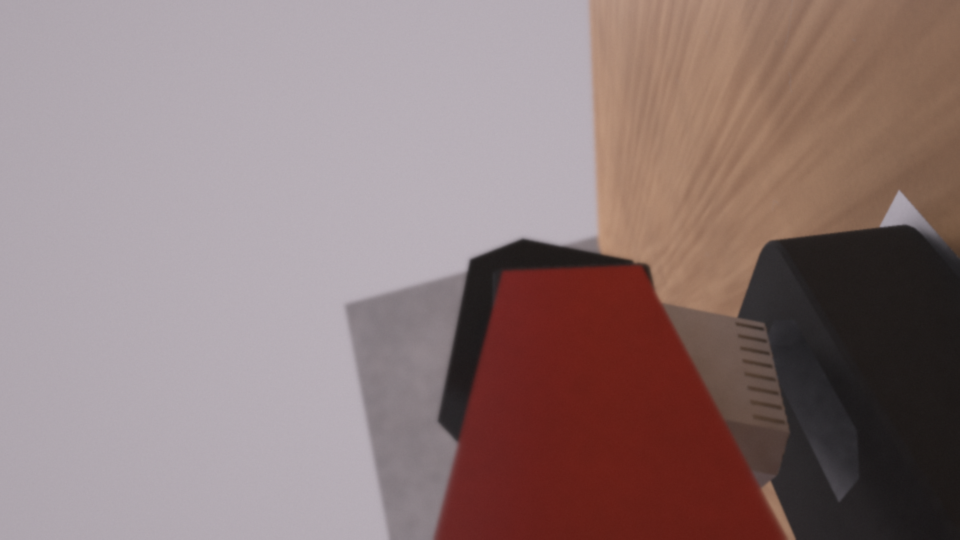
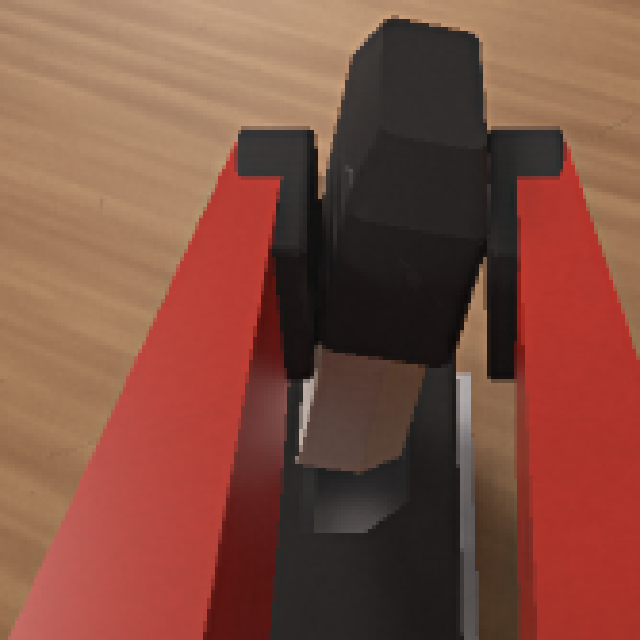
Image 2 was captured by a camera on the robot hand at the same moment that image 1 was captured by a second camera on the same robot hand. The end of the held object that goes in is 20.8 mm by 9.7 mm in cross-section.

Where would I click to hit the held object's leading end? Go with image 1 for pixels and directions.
(757, 395)

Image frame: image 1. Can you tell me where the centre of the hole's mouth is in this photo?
(809, 395)

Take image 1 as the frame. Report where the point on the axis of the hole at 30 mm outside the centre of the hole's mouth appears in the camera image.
(555, 426)

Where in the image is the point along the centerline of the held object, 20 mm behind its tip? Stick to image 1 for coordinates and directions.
(592, 363)

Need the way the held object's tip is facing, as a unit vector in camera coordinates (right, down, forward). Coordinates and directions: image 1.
[0.98, 0.19, 0.02]

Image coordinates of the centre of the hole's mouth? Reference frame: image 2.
(355, 438)

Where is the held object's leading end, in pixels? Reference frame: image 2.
(351, 397)

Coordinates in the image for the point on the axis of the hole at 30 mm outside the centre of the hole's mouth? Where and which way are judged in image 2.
(340, 240)

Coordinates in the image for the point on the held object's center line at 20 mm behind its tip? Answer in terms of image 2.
(393, 234)

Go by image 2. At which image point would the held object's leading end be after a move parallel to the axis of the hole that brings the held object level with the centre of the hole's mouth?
(354, 431)

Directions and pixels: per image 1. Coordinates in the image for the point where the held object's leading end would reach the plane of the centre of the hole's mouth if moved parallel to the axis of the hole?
(805, 390)

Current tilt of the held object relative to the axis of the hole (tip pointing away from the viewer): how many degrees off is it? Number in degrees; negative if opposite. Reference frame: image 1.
6

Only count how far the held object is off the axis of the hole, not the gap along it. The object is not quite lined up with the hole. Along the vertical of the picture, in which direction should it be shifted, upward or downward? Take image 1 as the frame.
Downward

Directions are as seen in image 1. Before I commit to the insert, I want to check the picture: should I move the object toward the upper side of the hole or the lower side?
Move it toward the lower side in the picture.

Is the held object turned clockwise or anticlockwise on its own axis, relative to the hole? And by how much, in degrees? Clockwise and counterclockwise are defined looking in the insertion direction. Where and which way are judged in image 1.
Clockwise, 1 deg

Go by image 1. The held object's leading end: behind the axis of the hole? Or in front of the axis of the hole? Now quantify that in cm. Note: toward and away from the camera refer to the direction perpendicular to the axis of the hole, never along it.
Behind, 0.1 cm

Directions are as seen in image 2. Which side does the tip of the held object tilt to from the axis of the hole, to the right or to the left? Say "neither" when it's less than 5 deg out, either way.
Left

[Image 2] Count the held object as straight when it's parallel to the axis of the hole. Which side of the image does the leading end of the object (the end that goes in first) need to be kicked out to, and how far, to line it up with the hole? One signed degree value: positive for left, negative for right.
-14°
